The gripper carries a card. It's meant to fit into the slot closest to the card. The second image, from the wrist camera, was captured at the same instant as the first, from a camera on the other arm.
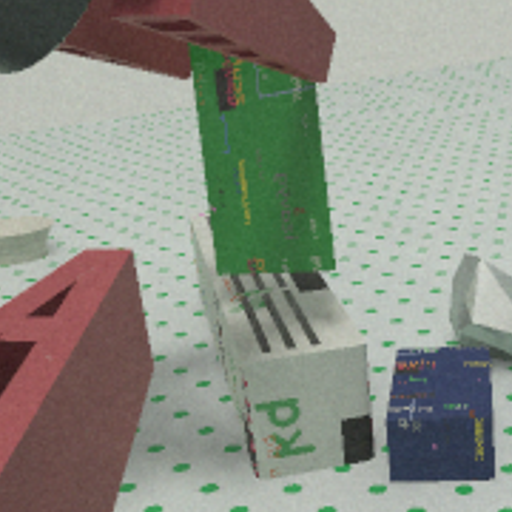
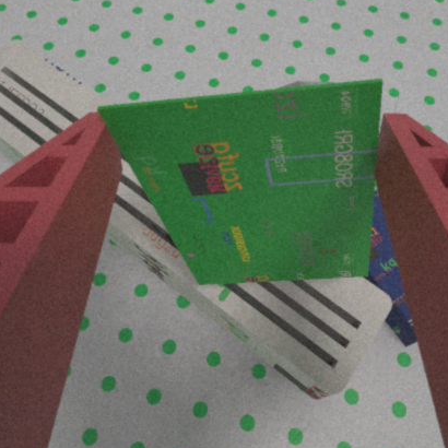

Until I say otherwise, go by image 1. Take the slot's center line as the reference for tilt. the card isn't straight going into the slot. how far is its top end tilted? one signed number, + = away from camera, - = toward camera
+13.5°

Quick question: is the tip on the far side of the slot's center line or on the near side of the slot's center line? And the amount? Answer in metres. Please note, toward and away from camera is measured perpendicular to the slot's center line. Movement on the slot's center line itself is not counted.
0.0007 m to the far side

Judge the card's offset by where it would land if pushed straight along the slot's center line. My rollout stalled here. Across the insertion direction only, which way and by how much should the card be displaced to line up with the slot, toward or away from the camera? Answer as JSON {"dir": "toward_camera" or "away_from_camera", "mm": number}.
{"dir": "toward_camera", "mm": 0.7}

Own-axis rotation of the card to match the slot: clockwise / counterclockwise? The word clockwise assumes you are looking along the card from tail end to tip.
clockwise

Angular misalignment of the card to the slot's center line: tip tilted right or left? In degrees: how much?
0.5 degrees right
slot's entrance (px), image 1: [277, 319]
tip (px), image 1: [273, 273]
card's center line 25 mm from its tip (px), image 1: [264, 195]
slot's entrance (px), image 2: [278, 293]
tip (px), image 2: [281, 279]
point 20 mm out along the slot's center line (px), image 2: [283, 279]
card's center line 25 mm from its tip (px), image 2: [272, 243]
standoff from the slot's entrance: 0.0155 m
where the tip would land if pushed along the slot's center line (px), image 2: [278, 291]
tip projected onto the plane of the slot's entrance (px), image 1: [278, 318]

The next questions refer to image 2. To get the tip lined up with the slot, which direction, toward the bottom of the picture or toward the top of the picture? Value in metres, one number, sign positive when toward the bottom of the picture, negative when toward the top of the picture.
0.0009
